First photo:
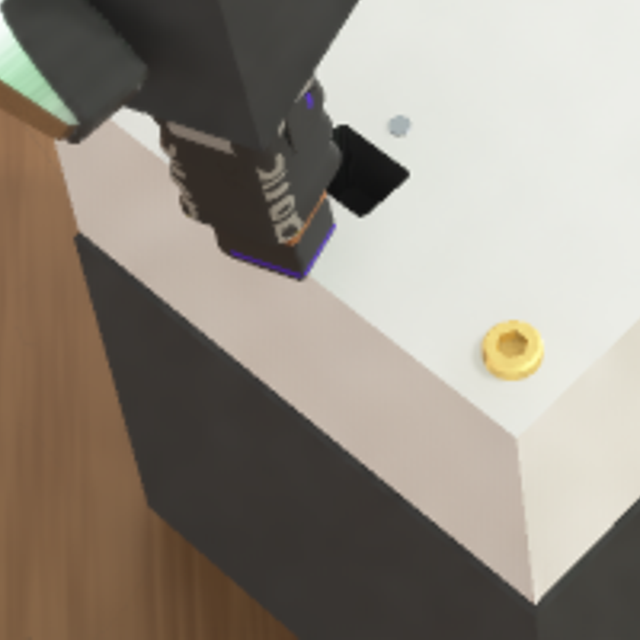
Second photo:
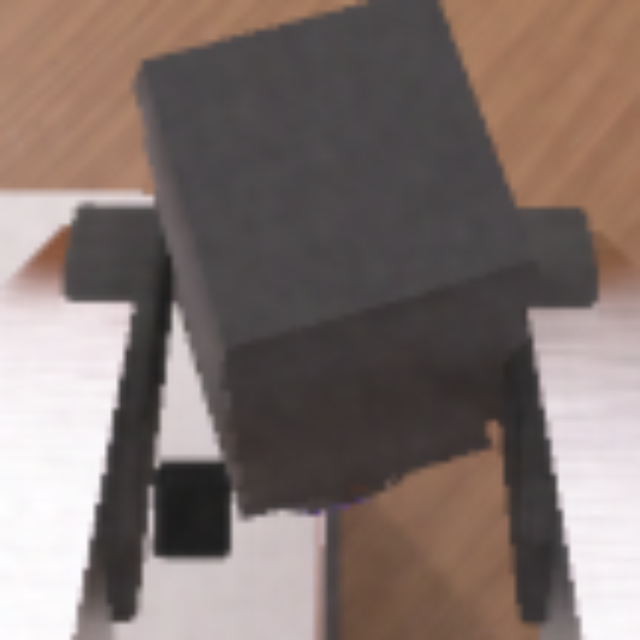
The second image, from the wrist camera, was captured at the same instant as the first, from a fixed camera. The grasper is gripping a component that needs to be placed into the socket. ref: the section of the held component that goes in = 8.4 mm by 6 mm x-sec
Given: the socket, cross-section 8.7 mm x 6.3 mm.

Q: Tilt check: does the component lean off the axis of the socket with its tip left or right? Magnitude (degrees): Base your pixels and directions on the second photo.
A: left, 1.1°
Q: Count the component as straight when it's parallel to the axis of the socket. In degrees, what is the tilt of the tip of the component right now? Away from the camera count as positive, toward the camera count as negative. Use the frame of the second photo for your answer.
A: +3.5°
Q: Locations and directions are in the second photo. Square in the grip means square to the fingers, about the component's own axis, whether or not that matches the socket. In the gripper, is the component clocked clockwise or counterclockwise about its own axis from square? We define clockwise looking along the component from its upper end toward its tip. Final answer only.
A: counterclockwise
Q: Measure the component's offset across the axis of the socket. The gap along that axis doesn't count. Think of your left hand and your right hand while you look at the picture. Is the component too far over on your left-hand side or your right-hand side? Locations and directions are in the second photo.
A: It's too far over on the right-hand side.
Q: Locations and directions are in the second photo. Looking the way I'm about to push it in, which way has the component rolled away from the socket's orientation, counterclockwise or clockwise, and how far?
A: Counterclockwise, 17.4°.
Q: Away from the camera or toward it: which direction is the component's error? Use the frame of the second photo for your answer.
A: Away from the camera.
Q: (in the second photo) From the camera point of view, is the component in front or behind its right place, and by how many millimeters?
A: Behind, 1 mm
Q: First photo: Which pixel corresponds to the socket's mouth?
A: (351, 170)
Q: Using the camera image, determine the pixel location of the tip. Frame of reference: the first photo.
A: (280, 246)
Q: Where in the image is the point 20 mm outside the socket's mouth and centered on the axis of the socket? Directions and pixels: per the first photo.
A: (328, 23)
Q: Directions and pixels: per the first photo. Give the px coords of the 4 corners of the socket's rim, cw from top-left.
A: (290, 166), (342, 121), (413, 174), (361, 220)
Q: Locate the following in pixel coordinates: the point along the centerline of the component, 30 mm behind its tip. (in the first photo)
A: (212, 15)
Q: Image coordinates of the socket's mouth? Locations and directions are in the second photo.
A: (192, 508)
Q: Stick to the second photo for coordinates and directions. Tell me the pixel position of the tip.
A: (326, 463)
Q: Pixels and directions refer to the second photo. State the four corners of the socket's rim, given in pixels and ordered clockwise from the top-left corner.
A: (156, 457), (232, 459), (229, 559), (151, 558)
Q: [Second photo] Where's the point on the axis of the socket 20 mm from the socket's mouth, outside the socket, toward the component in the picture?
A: (168, 432)
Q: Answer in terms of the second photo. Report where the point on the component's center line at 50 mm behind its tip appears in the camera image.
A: (332, 248)
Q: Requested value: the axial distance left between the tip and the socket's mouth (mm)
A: 3 mm
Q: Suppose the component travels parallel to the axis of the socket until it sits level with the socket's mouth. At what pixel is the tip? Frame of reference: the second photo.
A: (327, 475)
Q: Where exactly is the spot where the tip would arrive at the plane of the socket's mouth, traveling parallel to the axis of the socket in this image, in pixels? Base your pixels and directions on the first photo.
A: (284, 269)
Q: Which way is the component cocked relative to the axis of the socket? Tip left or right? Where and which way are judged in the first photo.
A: right
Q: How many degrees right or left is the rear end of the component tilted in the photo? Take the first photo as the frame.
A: 3.3° left.
